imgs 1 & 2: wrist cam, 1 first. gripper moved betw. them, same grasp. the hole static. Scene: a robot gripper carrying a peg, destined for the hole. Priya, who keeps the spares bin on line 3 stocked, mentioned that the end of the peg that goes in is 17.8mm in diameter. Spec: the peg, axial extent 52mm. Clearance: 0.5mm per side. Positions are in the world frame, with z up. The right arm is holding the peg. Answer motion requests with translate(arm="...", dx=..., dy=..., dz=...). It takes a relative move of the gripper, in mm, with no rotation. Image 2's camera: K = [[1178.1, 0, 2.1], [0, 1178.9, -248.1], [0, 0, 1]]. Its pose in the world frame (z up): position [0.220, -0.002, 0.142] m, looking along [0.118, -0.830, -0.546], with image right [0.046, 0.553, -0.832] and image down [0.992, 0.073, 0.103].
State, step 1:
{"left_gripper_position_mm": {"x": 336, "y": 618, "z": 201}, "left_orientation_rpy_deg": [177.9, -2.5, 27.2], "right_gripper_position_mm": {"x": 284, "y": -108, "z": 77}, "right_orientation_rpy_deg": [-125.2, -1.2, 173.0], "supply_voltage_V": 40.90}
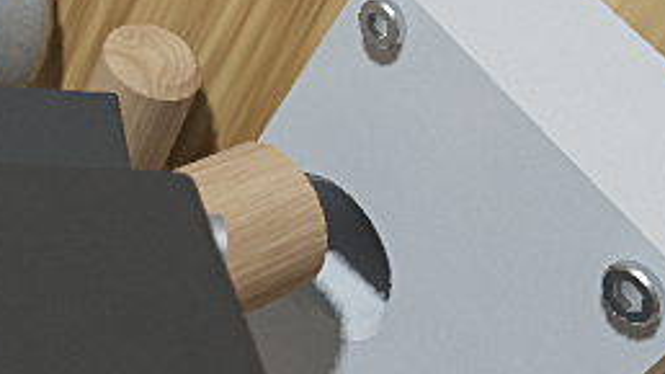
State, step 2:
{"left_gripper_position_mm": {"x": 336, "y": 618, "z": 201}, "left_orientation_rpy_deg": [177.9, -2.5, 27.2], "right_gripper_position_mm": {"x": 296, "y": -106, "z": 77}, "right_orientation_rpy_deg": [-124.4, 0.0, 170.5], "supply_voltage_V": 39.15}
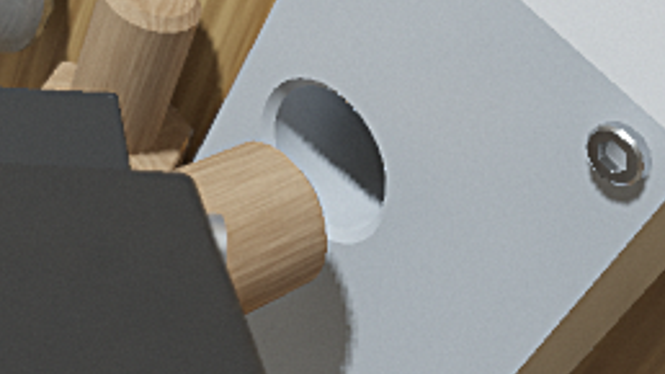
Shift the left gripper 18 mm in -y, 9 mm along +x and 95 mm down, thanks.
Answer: translate(arm="left", dx=9, dy=-18, dz=-95)
